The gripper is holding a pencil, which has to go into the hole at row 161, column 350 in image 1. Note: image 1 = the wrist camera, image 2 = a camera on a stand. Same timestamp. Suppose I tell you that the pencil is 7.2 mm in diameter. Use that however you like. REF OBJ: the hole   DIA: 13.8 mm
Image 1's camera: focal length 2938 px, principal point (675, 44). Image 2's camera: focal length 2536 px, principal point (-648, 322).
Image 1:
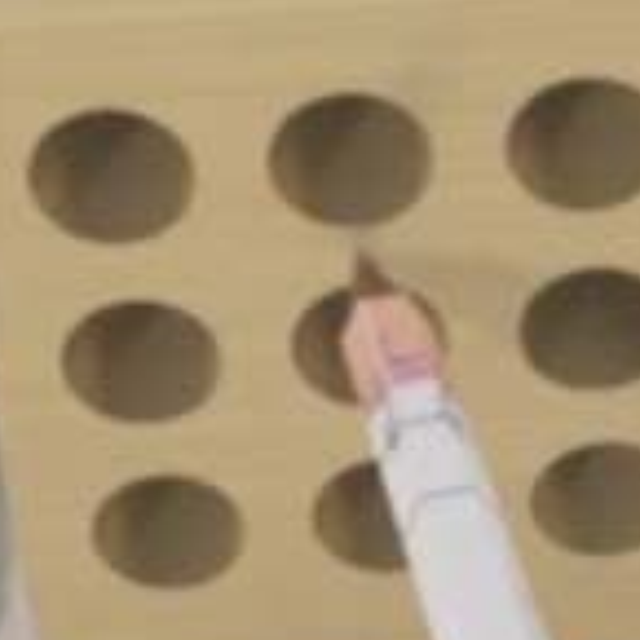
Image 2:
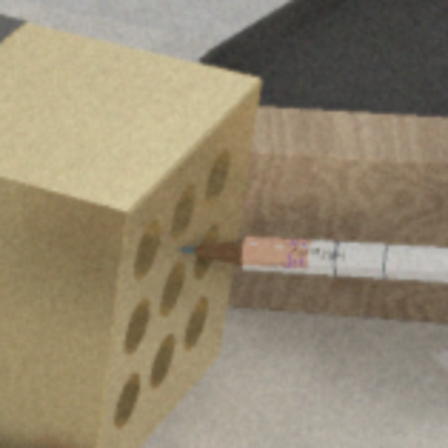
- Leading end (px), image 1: (358, 250)
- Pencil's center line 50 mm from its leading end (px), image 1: (469, 576)
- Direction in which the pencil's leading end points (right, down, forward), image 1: [-0.25, -0.39, 0.89]
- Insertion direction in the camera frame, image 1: [-0.08, -0.54, 0.83]
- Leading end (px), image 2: (179, 249)
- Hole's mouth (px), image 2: (183, 213)
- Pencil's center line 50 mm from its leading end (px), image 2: (417, 263)
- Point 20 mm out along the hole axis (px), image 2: (271, 237)
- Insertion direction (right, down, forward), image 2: [-0.79, -0.29, 0.54]
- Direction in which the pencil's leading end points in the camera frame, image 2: [-0.87, -0.07, 0.49]
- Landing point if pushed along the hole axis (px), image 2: (178, 249)
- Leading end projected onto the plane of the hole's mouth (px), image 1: (358, 249)

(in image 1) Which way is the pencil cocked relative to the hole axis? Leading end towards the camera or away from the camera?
Away

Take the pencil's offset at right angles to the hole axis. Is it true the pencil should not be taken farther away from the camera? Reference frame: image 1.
Yes

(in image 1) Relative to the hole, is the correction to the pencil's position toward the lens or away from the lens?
Toward the lens

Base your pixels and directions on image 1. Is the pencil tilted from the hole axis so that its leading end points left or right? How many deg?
Left, 9°

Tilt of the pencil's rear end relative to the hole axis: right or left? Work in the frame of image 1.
Right

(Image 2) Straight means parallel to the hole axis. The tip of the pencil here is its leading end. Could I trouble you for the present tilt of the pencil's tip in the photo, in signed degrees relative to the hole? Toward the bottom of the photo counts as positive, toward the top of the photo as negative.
+13°

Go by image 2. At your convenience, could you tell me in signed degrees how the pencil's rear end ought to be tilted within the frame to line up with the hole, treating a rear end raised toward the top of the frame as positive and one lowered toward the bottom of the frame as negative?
-13°
